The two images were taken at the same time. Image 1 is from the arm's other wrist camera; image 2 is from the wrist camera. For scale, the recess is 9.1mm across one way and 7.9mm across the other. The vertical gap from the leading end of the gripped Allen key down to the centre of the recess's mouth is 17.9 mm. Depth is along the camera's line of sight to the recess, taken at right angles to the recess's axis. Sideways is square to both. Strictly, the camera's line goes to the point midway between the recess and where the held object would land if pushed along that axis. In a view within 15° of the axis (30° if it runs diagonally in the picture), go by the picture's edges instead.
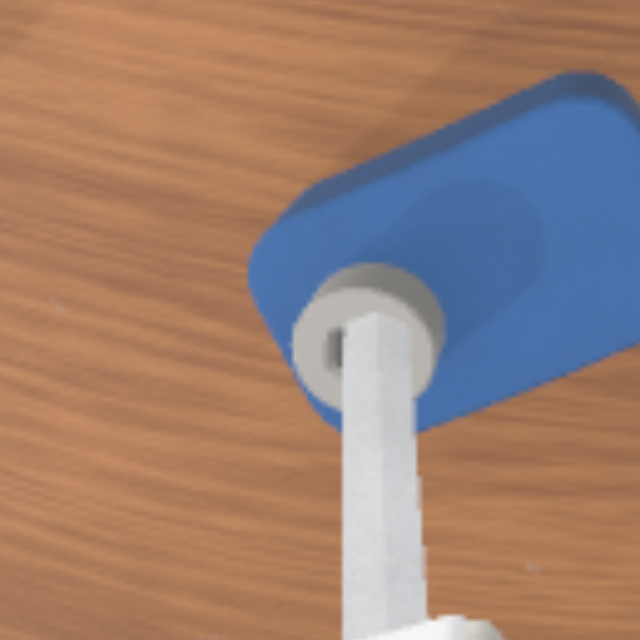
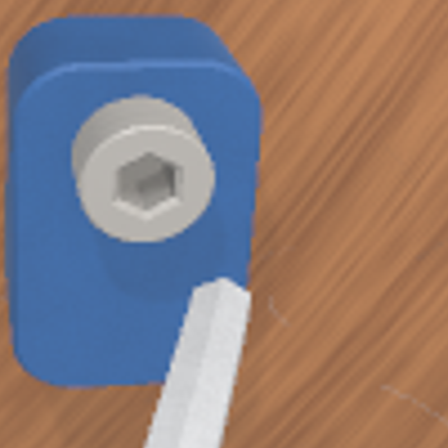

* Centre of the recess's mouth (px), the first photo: (362,354)
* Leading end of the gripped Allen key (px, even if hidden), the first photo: (375,335)
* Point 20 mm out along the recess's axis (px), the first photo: (332,416)
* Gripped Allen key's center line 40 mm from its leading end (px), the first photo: (383,602)
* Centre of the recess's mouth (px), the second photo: (148,187)
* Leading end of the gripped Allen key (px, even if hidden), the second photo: (222,301)
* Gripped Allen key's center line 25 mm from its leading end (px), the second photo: (191,417)
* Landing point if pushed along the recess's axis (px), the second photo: (194,236)
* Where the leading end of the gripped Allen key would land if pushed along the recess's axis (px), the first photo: (397,286)

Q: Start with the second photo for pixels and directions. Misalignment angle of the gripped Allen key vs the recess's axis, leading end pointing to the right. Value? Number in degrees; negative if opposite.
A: 19

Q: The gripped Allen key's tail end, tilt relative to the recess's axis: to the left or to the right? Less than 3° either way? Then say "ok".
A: Left

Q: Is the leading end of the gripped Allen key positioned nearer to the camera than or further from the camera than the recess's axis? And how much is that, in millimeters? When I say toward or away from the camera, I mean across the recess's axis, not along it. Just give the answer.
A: Further, 10.8 mm

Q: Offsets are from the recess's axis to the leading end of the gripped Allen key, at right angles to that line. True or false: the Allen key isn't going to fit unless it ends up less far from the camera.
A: True
